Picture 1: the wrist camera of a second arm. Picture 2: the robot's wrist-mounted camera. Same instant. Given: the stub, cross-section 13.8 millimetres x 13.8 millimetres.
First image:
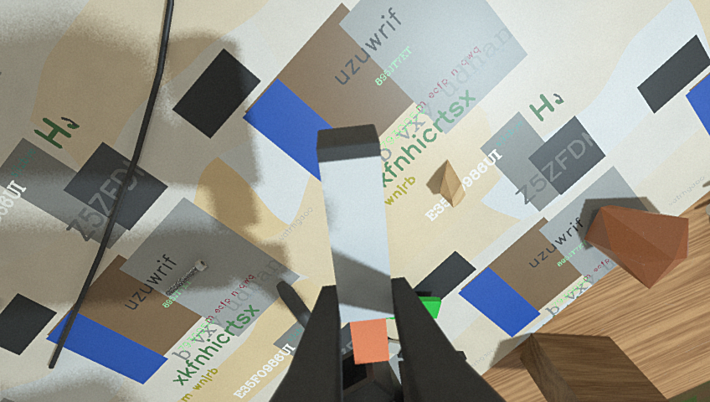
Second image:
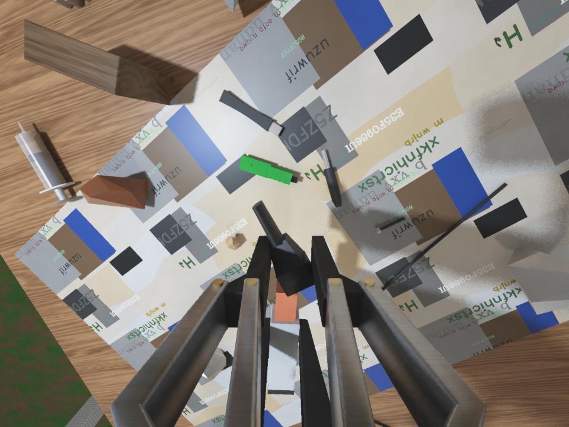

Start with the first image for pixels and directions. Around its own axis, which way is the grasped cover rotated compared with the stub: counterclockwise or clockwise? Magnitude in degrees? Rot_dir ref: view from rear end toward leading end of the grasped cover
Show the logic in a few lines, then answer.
Across its leading end, its midline runs from (331, 381) to (371, 359)
Matched to the stub, that would run from (331, 381) to (371, 359)
So it's rolled about 0°
Answer: 0°
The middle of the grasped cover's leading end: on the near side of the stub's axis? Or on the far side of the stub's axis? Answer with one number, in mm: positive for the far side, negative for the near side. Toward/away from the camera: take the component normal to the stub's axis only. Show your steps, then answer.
The first image: leading end at (350, 370), stub at (371, 350)
The second image: leading end at (301, 282), stub at (286, 286)
Let g be the gap along the axis, d the offset away from the first image's camera, and s the offset to the right in the first image
s ≈ -9.2 mm
In the first image it looks 7.1 mm out along the axis: 0.74 g - 0.67 d - 0.02 s = 7.1
In the second image it looks 3.2 mm out along the axis: 0.79 g + 0.61 d - 0.01 s = 3.2
Solving: g = 6.4 mm, d = -3.2 mm
Answer: -3.2
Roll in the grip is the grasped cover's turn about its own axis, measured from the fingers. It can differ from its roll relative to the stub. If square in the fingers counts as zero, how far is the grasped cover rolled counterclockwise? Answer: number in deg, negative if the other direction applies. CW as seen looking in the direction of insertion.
-2
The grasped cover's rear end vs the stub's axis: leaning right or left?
Right
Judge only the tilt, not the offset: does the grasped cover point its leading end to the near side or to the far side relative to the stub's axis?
Near side
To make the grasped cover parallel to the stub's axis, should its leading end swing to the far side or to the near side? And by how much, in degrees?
8° to the far side
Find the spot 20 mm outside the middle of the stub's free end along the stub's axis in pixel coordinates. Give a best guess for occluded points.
(375, 386)
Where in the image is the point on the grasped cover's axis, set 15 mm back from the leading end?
(371, 387)
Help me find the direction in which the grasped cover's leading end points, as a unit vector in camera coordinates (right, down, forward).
[-0.59, -0.65, -0.48]
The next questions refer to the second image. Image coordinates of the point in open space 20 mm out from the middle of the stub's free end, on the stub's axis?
(288, 260)
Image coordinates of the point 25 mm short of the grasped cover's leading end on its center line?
(283, 249)
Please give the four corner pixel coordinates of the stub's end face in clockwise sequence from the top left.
(276, 279), (296, 280), (297, 293), (276, 292)
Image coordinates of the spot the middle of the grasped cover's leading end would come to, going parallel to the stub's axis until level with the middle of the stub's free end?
(300, 290)
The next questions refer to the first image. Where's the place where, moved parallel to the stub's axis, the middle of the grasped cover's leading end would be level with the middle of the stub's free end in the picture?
(349, 358)
